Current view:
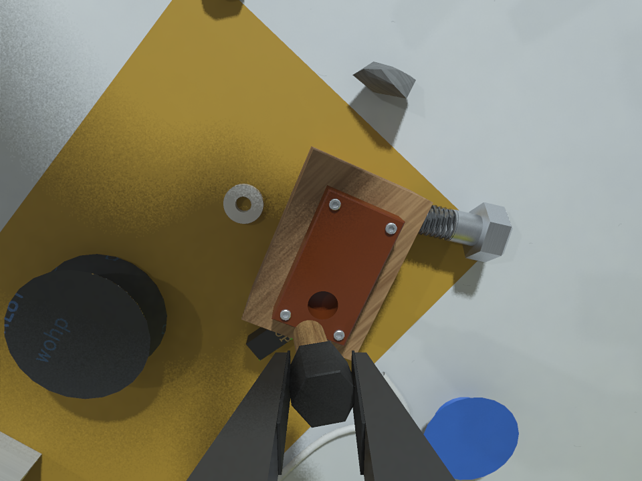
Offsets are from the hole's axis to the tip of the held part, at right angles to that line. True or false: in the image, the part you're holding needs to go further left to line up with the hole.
False

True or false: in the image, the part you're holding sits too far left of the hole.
True

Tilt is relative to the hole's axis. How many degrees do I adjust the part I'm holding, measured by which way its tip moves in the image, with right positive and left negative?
6°

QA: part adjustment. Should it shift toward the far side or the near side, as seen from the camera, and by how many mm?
Far side, 2.3 mm

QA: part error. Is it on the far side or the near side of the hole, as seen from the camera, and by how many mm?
Near side, 2.3 mm
